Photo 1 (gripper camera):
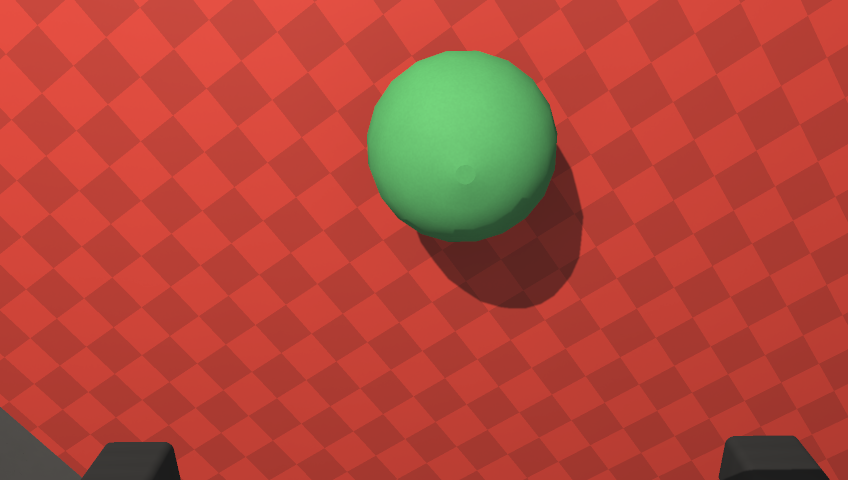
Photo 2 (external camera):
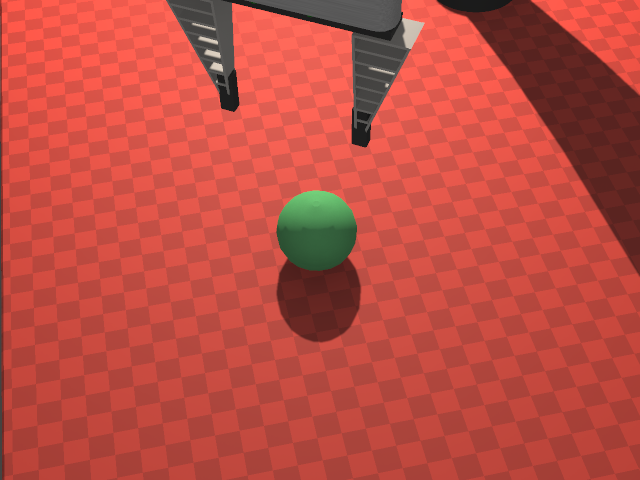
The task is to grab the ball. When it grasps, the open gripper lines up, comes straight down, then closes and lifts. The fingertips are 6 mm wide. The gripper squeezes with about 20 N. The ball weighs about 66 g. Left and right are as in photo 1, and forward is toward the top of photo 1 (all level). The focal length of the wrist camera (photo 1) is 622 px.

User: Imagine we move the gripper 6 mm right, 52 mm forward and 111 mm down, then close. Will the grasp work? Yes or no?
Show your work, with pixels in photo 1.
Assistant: Open fingertips: (324, 38) and (608, 30)
Their height above the table: 40 mm
Way in: clear.
Between the pads: nothing. They close 4 mm to the side of it.
Answer: No
